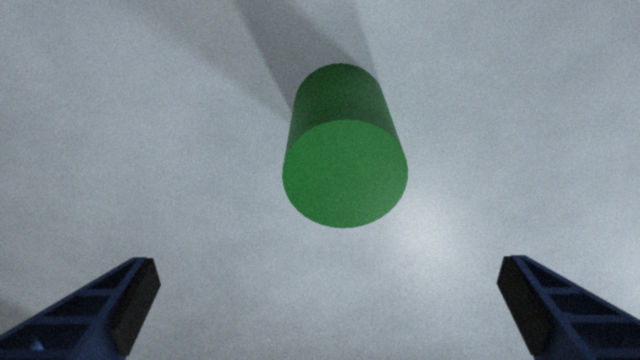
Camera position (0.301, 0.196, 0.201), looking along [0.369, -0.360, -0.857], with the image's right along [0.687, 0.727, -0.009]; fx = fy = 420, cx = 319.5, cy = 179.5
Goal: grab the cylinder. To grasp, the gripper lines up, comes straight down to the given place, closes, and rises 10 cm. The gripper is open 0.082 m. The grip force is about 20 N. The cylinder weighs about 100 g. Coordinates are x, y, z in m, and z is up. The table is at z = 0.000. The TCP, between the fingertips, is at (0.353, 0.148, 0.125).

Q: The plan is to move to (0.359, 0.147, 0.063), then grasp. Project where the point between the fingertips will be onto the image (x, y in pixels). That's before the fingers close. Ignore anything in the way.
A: (335, 163)

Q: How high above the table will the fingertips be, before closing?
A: 0.063 m

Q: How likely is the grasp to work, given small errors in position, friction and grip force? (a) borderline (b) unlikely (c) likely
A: c

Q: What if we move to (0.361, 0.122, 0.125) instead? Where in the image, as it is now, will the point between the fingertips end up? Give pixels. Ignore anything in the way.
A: (277, 335)

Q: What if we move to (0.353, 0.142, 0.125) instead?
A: (311, 281)

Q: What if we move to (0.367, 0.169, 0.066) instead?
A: (396, 143)

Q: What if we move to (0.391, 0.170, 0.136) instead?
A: (506, 343)

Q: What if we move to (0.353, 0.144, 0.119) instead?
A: (315, 260)
